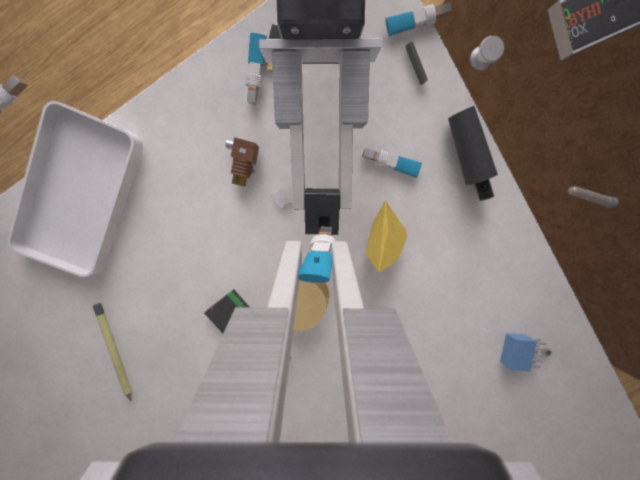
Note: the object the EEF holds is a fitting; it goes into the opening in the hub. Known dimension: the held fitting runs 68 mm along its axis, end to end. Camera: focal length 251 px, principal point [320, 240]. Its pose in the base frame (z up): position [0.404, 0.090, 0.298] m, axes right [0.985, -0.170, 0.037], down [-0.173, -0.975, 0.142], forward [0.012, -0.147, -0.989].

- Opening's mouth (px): [324, 221]
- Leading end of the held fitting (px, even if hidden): [326, 231]
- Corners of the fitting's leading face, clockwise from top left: [321, 226], [331, 227], [331, 236], [321, 235]
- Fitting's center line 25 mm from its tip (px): [322, 245]
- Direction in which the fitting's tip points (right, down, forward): [0.13, -0.40, 0.91]
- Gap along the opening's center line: 16.3 mm
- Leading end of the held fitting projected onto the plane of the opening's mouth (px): [325, 224]
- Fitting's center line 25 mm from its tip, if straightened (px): [327, 245]

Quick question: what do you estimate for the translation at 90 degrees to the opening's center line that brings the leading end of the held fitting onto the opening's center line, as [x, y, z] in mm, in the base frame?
[-1.1, 2.5, 0.6]

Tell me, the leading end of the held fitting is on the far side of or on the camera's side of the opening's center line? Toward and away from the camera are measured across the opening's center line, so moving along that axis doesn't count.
Far side

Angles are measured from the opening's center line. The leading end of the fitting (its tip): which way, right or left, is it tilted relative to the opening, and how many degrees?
Right, 8°

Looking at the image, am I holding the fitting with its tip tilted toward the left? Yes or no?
No

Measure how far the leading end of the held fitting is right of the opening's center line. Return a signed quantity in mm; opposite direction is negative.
1.3

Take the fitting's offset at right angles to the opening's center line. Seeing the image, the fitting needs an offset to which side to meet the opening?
The left
